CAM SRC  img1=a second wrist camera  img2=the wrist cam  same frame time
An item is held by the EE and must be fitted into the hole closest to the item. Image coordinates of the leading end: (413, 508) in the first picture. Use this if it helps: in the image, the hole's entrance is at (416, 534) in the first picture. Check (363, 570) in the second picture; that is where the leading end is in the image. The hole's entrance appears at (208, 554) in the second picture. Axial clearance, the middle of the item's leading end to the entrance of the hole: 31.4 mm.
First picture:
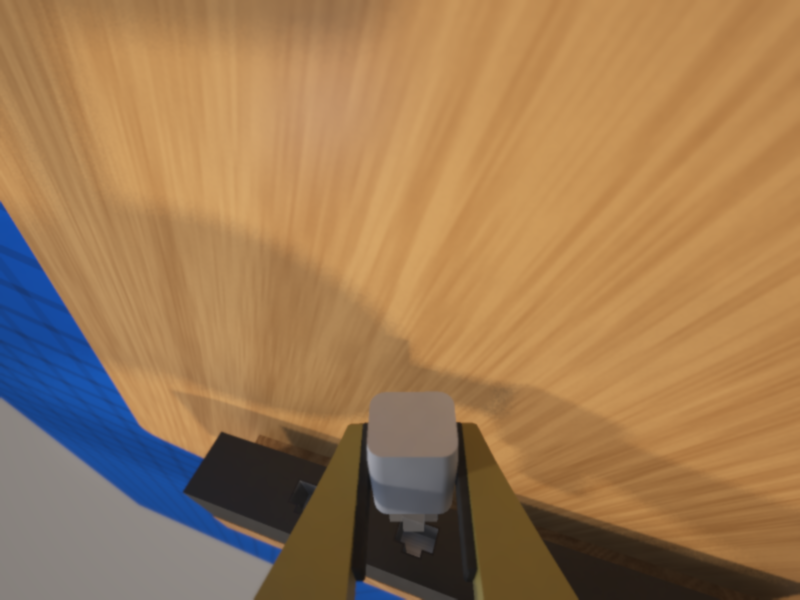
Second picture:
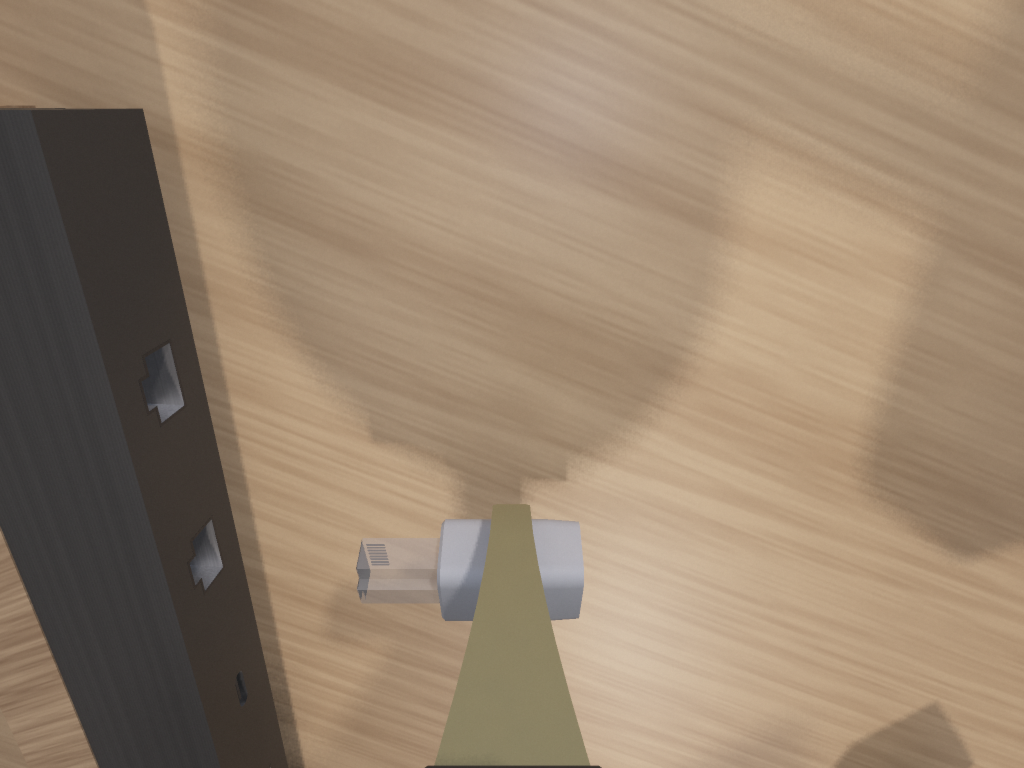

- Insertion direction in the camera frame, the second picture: [-1.00, -0.04, 0.08]
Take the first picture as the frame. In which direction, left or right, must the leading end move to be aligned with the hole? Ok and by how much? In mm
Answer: 0 mm
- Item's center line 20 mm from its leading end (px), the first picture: (412, 472)
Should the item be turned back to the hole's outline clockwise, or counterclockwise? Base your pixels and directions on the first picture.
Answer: clockwise
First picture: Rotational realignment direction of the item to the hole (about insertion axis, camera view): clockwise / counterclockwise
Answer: clockwise
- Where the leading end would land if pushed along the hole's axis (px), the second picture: (205, 560)
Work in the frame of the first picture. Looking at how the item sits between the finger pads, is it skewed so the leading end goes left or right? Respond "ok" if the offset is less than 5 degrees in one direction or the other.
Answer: ok
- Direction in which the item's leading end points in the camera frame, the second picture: [-1.00, 0.00, 0.00]
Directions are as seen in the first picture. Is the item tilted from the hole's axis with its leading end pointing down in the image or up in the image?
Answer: Down
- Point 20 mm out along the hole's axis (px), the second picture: (307, 561)
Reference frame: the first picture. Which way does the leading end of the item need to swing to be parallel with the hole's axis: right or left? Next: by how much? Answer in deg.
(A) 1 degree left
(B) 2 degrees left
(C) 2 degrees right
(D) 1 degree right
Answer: C
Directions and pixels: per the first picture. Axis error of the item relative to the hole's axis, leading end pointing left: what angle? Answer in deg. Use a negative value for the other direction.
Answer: 2
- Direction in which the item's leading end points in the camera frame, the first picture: [0.03, 0.73, 0.68]
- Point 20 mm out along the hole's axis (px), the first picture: (414, 515)
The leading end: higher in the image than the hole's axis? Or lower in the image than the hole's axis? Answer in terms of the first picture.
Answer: Lower
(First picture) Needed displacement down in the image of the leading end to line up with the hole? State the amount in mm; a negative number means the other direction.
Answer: -1
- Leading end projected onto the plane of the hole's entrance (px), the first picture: (416, 538)
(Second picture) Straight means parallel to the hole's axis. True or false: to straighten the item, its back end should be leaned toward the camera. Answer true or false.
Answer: true
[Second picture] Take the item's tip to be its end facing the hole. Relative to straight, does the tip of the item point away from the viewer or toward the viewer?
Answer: toward
